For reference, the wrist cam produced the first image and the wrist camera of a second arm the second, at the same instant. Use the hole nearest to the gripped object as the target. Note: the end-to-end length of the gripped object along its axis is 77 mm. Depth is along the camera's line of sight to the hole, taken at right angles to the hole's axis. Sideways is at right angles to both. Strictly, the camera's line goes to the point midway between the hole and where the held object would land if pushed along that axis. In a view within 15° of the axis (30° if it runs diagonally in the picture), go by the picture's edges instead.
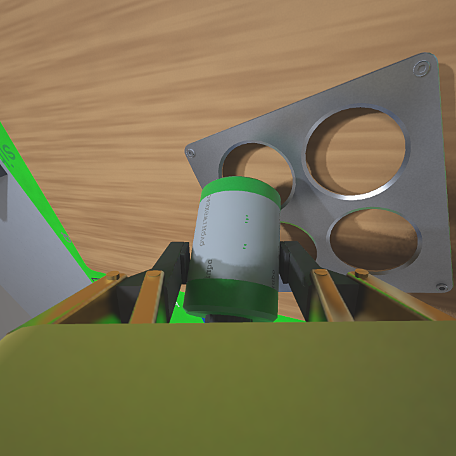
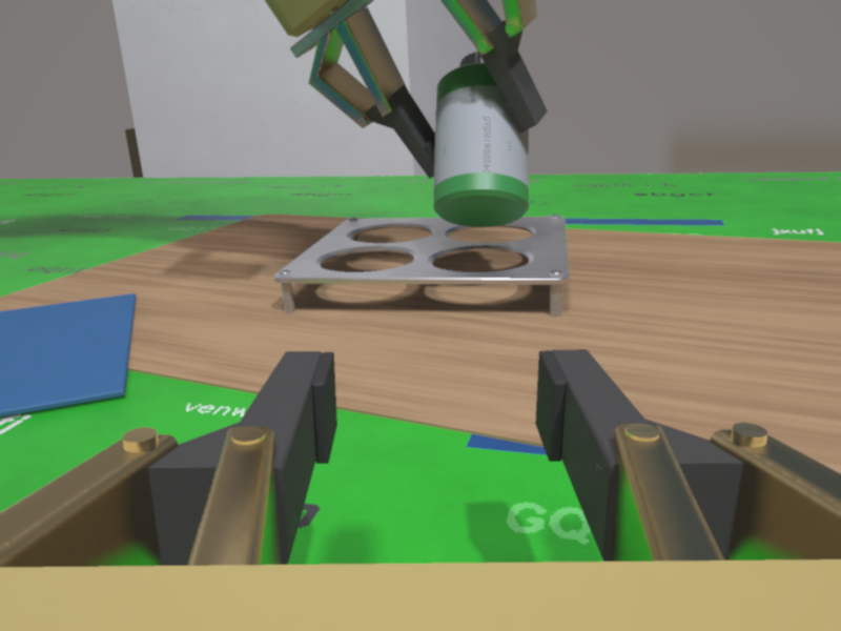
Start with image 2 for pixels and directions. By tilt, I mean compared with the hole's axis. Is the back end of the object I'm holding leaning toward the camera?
No.
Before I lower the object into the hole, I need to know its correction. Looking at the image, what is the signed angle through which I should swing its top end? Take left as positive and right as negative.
2°
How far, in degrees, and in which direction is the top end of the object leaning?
2° to the right
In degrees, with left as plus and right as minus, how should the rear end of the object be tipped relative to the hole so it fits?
+2°
